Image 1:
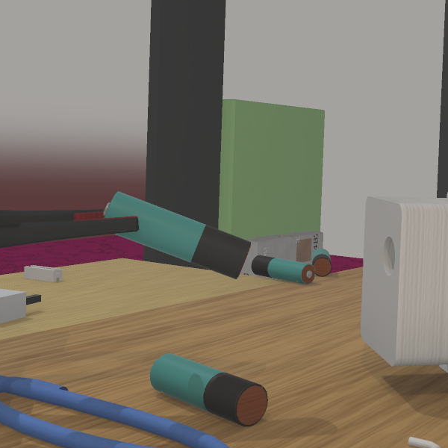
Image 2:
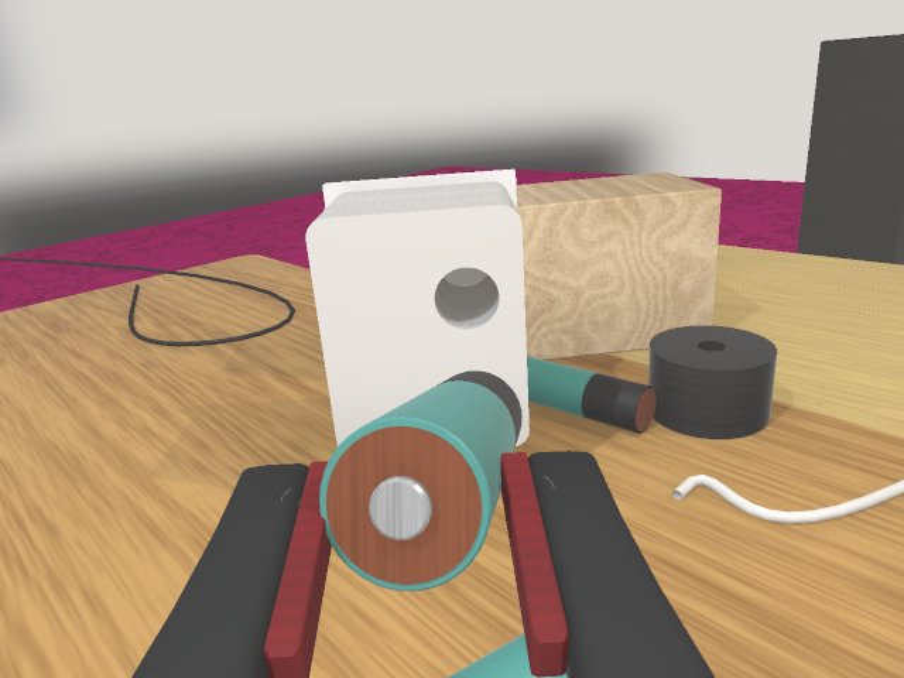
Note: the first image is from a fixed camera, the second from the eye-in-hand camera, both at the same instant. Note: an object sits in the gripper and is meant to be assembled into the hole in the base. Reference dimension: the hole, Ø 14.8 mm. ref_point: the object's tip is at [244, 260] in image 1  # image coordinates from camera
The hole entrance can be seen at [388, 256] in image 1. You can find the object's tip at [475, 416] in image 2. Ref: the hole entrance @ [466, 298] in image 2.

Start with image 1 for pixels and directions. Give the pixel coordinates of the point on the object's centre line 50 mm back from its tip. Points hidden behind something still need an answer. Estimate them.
[109, 210]
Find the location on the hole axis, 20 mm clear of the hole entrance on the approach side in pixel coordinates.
[337, 256]
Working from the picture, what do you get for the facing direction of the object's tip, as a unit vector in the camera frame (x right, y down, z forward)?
[0.92, 0.37, 0.15]
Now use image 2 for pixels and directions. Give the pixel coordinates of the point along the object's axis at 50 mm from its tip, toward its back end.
[402, 505]
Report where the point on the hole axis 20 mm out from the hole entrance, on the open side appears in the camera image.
[469, 329]
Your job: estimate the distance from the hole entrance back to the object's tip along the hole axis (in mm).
54.2 mm
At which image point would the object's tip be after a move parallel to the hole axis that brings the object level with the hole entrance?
[467, 306]
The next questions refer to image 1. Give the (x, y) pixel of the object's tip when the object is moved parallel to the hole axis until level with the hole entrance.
[388, 260]
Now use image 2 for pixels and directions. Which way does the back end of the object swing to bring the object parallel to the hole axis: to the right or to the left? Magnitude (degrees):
Right, 7°
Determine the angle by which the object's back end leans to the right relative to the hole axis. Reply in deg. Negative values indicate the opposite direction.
-7
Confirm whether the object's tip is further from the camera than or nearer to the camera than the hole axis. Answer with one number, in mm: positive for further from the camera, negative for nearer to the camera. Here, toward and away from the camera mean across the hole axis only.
1.7
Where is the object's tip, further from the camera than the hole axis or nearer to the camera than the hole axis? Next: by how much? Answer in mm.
Further, 1.7 mm
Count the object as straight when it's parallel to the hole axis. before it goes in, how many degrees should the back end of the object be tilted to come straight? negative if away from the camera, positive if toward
-20°
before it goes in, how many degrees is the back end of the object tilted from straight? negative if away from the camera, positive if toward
+20°
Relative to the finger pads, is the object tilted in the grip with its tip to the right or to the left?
Right
